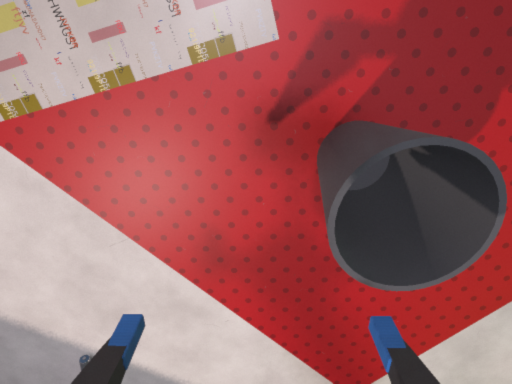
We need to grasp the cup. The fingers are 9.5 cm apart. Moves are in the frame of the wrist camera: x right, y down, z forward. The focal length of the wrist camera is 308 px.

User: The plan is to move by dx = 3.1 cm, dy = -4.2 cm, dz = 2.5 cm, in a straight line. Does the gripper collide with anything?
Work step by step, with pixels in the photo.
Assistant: Path of the gripper's tip: (256, 320) to (318, 216)
Height above the table: 13.8 cm to 9.7 cm
Nothing is in the way.
Answer: No.
